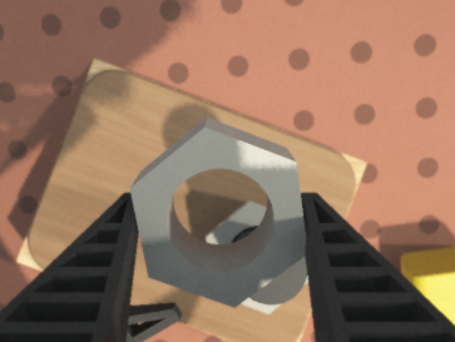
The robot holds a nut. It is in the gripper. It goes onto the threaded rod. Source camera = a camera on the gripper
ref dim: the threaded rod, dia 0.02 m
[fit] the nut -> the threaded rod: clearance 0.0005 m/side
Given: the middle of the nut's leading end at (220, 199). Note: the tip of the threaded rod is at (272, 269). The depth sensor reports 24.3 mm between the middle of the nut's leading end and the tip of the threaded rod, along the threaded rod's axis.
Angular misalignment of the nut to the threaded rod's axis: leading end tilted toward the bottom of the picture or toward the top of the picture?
Up
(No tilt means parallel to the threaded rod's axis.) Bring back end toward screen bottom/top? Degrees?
Toward screen top, 15°
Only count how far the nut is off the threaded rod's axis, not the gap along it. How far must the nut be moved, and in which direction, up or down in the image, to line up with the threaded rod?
17.9 mm down
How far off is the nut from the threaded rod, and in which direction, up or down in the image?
17.9 mm up
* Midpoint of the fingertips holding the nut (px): (220, 200)
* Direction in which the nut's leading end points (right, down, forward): [0.00, -0.26, 0.97]
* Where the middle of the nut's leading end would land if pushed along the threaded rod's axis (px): (217, 200)
